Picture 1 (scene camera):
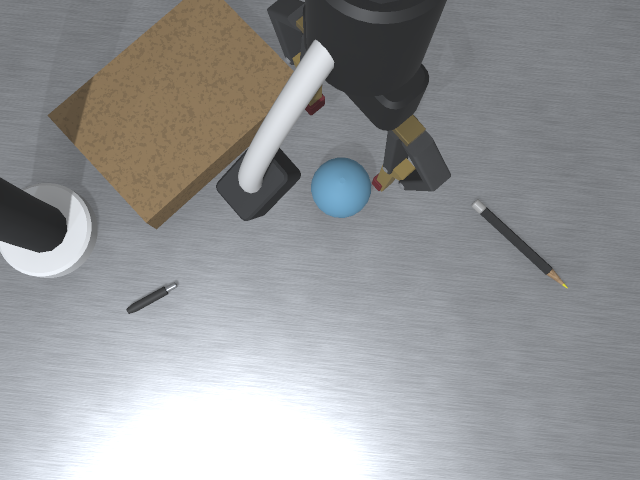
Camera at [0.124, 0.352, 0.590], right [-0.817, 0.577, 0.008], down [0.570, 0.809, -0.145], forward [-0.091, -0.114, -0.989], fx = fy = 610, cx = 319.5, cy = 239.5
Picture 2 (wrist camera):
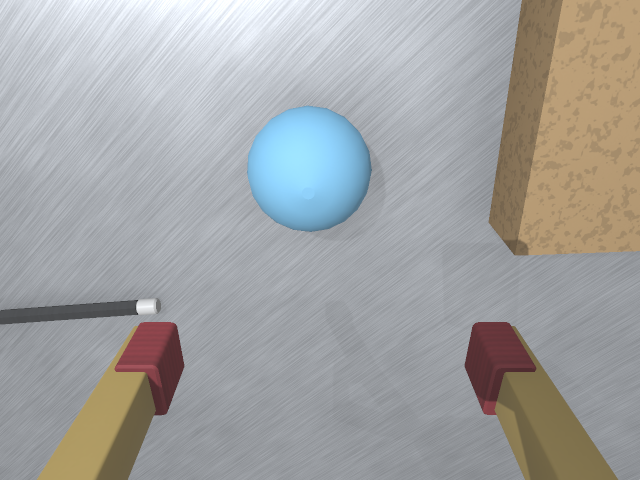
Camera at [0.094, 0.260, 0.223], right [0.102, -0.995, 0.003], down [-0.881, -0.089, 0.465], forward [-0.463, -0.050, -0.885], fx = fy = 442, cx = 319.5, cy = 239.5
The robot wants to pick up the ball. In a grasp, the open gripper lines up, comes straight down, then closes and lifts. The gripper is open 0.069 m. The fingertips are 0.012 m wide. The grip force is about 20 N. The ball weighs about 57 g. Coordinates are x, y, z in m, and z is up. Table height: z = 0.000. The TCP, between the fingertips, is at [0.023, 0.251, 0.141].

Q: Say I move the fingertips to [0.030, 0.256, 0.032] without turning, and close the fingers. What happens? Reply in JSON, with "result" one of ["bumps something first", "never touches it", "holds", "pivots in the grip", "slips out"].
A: {"result": "holds"}

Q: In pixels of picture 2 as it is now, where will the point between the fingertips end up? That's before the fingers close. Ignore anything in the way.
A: [312, 169]

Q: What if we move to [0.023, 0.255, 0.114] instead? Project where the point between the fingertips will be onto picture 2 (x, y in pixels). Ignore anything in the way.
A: [311, 282]

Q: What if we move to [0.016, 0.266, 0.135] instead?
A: [266, 345]

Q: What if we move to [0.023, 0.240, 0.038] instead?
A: [346, 192]

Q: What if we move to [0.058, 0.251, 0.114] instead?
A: [338, 169]
